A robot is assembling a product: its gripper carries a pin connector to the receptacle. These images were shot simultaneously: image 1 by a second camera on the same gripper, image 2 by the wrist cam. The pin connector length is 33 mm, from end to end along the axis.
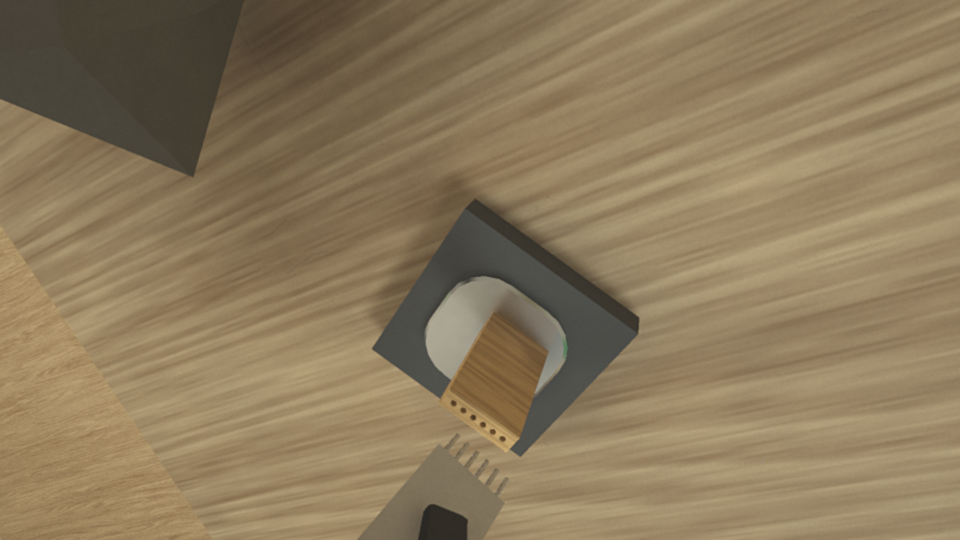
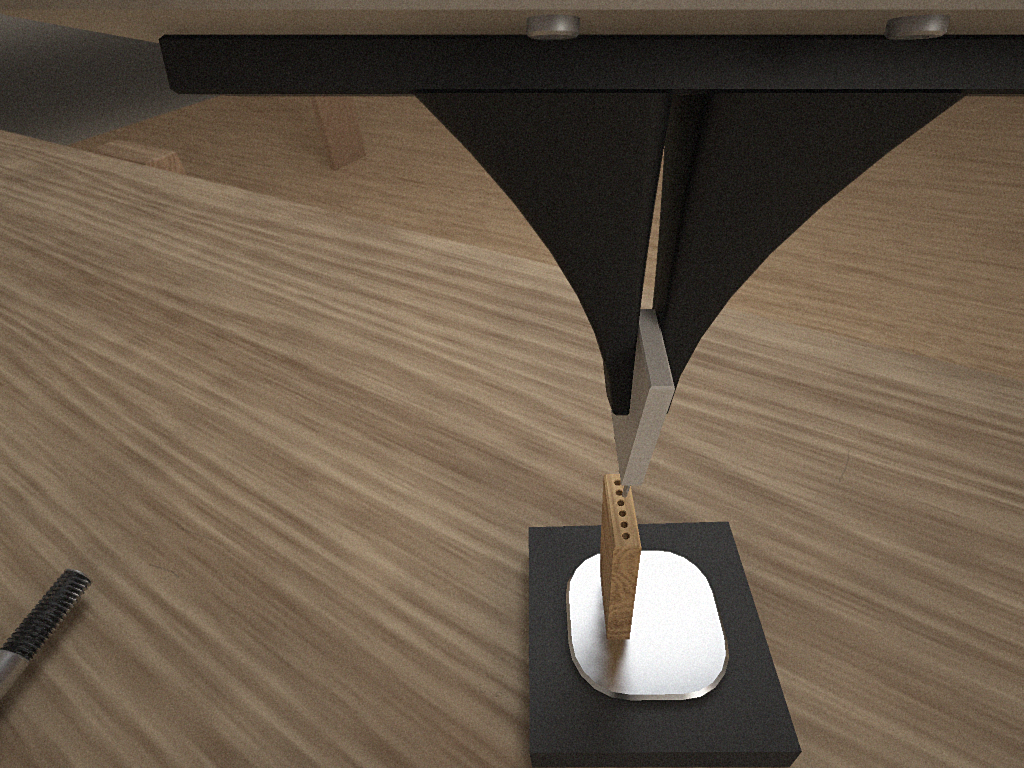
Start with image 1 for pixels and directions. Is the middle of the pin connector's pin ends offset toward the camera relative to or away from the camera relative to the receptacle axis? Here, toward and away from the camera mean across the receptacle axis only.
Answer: Away
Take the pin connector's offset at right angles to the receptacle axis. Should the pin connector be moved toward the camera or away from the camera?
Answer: toward the camera
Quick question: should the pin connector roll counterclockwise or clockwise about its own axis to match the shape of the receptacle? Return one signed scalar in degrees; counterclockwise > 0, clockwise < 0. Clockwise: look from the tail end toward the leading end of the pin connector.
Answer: -0.7
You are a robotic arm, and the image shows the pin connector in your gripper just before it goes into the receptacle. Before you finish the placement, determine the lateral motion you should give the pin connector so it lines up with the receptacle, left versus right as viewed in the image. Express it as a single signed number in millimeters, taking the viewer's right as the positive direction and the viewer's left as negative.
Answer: -4 mm
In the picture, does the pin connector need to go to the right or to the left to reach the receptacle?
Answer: It needs to go to the left.
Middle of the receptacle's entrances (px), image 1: [477, 421]
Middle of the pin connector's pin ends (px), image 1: [482, 457]
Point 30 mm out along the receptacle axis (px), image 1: [428, 529]
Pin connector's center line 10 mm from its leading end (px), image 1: [458, 489]
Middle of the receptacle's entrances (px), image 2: [621, 507]
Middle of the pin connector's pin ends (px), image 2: [620, 465]
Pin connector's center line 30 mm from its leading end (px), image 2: [649, 360]
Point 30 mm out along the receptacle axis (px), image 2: [630, 395]
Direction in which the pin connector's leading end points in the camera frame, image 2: [0.00, 0.64, 0.77]
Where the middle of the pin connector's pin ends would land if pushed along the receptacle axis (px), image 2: [618, 492]
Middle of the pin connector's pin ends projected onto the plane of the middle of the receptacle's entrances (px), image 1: [492, 431]
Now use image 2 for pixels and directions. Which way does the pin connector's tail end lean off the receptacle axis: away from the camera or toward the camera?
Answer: Toward
